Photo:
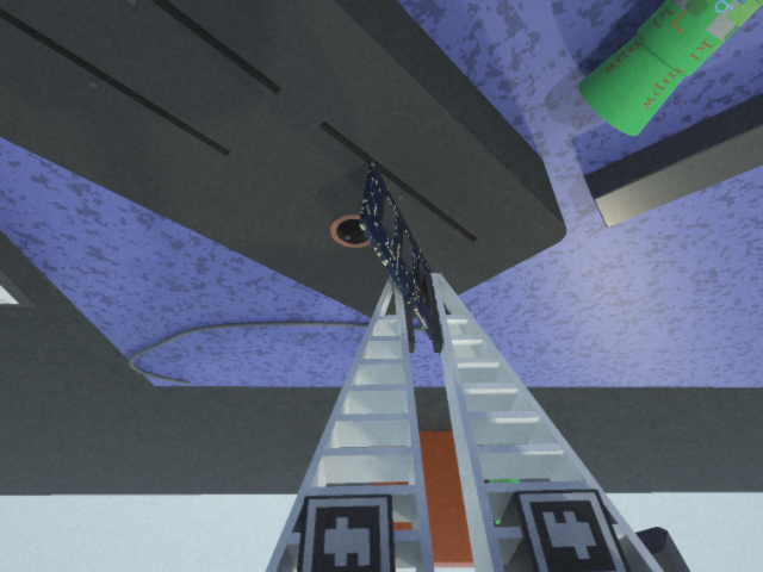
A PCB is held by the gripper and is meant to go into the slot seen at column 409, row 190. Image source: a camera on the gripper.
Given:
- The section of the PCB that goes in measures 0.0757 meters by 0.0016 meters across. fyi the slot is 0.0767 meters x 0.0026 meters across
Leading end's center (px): x=417, y=247
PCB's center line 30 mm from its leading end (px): x=417, y=305
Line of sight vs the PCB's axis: 38.0°
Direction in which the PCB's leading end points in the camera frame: [0.06, -0.68, 0.73]
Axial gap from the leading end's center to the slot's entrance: 10.0 mm
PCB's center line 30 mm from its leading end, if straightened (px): x=422, y=316
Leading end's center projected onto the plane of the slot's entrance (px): x=415, y=228

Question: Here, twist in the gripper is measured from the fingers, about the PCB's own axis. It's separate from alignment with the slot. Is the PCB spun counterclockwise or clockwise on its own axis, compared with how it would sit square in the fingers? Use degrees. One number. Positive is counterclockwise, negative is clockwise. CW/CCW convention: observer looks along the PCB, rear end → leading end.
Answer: +27.0

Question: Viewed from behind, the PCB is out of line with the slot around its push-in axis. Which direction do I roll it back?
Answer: Counterclockwise

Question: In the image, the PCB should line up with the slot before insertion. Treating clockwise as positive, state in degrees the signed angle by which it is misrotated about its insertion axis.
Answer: +20.1°

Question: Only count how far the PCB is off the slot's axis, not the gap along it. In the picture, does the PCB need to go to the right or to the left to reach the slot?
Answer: It needs to go to the left.

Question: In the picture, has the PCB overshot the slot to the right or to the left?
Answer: It has overshot to the right.

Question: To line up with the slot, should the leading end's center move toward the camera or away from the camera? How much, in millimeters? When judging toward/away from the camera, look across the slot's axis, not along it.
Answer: Toward, 19.4 mm

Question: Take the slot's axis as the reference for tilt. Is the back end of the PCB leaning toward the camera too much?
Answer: Yes

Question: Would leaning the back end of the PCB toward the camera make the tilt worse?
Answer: Yes
